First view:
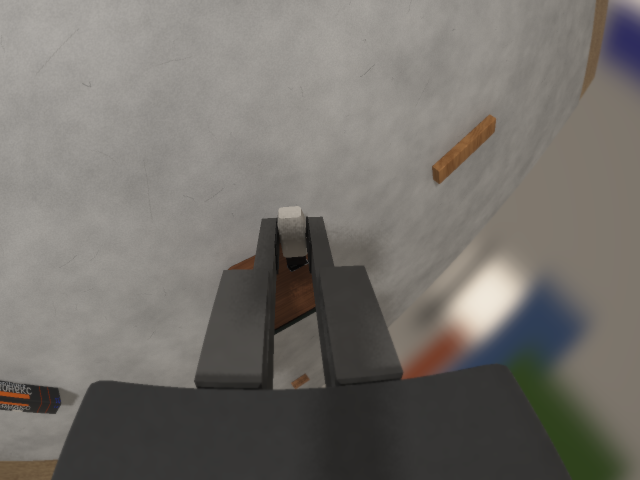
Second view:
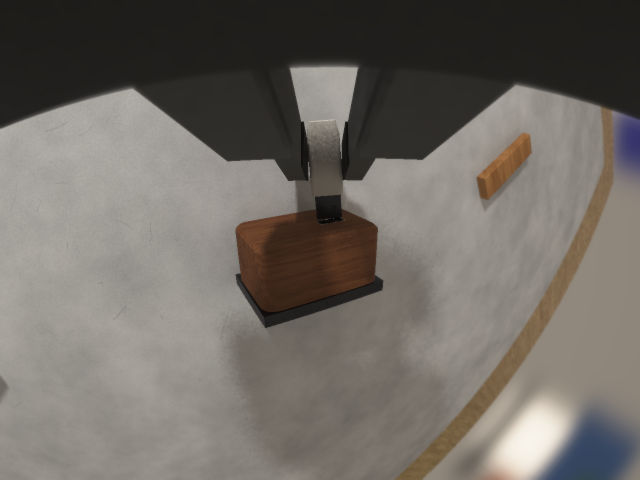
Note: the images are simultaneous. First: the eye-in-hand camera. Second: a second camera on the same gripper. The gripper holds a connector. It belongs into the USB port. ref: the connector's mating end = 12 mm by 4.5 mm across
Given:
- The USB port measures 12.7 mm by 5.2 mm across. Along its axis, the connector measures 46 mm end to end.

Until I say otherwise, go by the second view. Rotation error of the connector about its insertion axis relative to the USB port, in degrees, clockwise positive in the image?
+30
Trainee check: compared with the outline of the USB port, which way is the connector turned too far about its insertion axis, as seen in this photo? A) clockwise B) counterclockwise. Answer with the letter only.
A
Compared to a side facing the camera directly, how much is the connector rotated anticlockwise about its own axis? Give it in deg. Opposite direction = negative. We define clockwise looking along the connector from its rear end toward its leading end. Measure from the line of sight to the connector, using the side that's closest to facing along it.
-1
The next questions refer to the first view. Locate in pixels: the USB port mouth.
x=297, y=264
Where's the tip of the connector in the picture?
x=296, y=262
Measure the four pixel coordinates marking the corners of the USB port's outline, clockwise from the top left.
x=287, y=265, x=304, y=257, x=308, y=262, x=291, y=271
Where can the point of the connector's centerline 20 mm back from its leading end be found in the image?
x=293, y=242
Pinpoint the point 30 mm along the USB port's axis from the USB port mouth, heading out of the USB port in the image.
x=297, y=232
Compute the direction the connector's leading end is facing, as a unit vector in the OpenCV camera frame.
[0.02, 0.62, 0.79]
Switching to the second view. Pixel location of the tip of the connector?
x=329, y=217
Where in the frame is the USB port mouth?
x=330, y=220
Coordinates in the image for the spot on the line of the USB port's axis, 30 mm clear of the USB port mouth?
x=330, y=158
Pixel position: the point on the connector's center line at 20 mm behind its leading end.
x=326, y=176
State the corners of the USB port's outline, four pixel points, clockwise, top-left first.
x=316, y=221, x=339, y=217, x=344, y=220, x=322, y=224
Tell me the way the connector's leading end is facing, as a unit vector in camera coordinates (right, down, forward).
[0.08, 0.91, 0.40]
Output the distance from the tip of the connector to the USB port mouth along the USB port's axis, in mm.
1.6
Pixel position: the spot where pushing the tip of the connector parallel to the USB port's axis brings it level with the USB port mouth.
x=329, y=220
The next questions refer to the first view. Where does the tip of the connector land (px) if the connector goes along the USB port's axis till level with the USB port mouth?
x=296, y=263
